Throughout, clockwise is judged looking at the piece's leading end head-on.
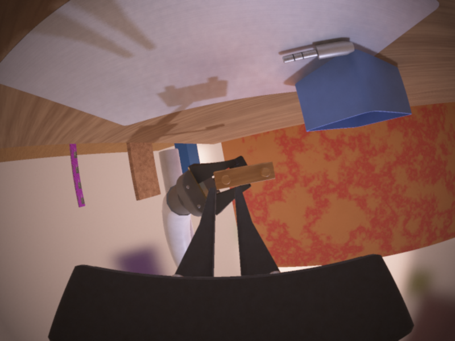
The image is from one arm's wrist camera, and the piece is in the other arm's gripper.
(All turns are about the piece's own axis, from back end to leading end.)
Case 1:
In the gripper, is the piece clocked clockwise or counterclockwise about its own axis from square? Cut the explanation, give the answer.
clockwise
